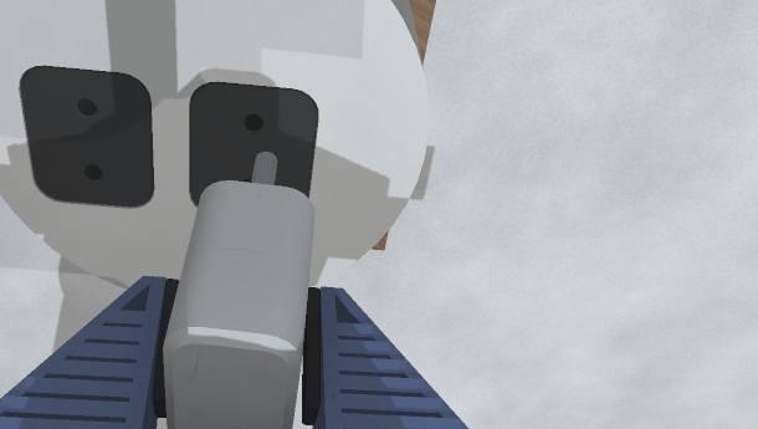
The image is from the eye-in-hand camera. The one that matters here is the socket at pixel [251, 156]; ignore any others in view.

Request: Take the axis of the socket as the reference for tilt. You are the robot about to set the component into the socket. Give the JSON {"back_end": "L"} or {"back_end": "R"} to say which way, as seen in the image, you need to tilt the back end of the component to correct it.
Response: {"back_end": "R"}

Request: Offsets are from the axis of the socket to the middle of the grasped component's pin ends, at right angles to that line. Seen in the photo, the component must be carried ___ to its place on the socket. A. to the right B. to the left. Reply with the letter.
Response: B

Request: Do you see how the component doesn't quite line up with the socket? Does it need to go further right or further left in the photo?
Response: It needs to go further left.

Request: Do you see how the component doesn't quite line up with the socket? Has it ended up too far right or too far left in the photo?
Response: It's ended up too far right.

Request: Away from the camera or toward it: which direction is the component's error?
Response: Toward the camera.

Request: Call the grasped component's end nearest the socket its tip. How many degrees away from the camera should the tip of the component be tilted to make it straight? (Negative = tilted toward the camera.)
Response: 4°

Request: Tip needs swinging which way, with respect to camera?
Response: Away from the camera.
